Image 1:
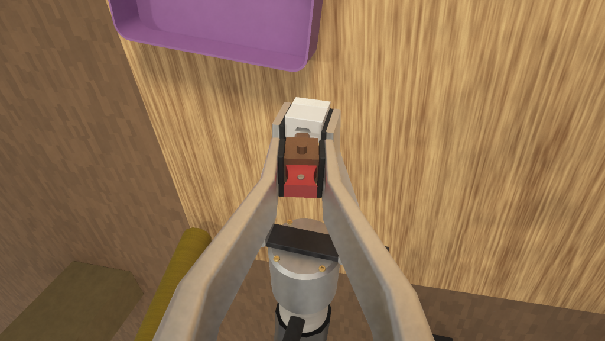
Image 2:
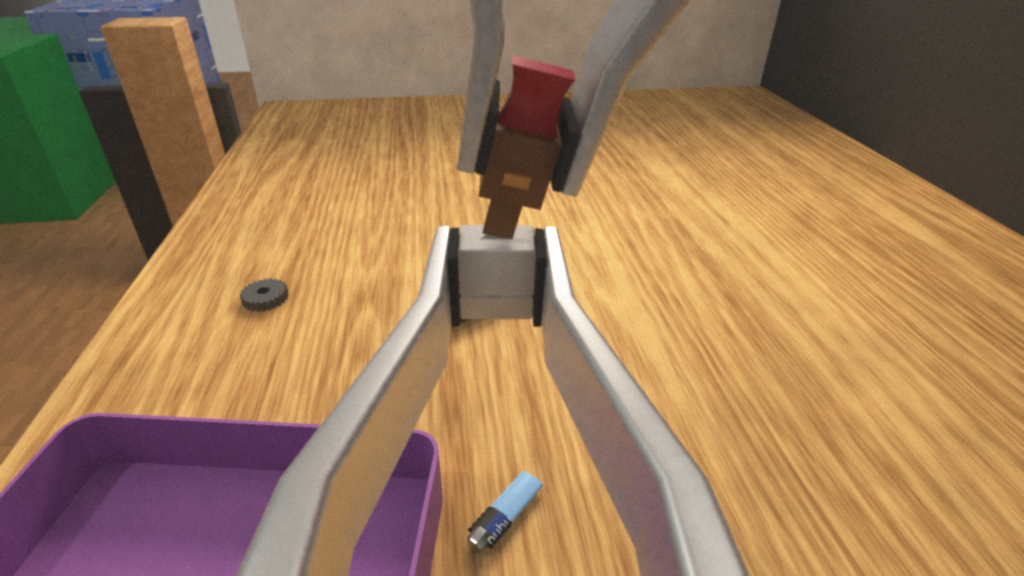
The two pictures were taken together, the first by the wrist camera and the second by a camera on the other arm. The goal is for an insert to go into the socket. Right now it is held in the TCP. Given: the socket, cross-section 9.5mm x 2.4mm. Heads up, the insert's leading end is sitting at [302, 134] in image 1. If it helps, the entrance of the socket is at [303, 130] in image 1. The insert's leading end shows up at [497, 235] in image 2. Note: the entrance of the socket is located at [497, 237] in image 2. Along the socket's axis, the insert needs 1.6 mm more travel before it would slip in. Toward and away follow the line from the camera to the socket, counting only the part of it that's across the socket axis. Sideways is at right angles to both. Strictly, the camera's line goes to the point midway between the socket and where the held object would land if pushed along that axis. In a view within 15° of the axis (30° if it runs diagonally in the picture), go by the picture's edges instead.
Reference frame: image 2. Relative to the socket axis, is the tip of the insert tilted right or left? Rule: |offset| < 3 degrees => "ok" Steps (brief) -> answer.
Tip at [497, 235]
30 mm back along its center line: [526, 128]
If it were straight, that would be at [498, 124]
The difference has a component of 28.8 px right
At about 4.31 px/mm, that's 28.8 / 4.31 = 6.7 mm
Its rear end leans asin(6.7 / 30) = 13° that way, so its tip points left
So: Left
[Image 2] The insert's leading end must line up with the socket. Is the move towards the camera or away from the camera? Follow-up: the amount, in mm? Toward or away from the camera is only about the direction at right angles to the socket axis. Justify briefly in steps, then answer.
Image 2: tip at [497, 235], socket at [497, 237]
Image 1: tip at [302, 134], socket at [303, 130]
Let g be the gap along the axis, d the offset away from image 2's camera, and s the offset to the right in image 2
s ≈ 0.1 mm
In image 2 it looks 0.5 mm out along the axis: 0.85 g + 0.53 d = 0.5
In image 1 it looks 2.0 mm out along the axis: 0.56 g - 0.78 d - 0.28 s = 2.0
Solving: g = 1.5 mm, d = -1.5 mm
So: Away, 1.5 mm
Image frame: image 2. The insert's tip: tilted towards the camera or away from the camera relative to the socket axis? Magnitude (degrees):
0 degrees
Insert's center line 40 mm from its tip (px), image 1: [300, 184]
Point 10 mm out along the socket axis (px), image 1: [298, 140]
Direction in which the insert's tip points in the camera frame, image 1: [0.03, -0.63, 0.78]
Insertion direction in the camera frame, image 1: [0.25, -0.60, 0.76]
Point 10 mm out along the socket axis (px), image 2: [497, 203]
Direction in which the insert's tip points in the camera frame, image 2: [-0.24, 0.77, 0.59]
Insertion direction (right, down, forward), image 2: [-0.01, 0.80, 0.60]
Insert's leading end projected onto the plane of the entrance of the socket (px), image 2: [497, 240]
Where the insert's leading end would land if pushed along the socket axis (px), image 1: [303, 132]
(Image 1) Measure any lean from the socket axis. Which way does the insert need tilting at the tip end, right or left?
Right
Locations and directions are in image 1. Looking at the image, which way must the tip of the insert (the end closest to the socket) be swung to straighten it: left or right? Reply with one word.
right
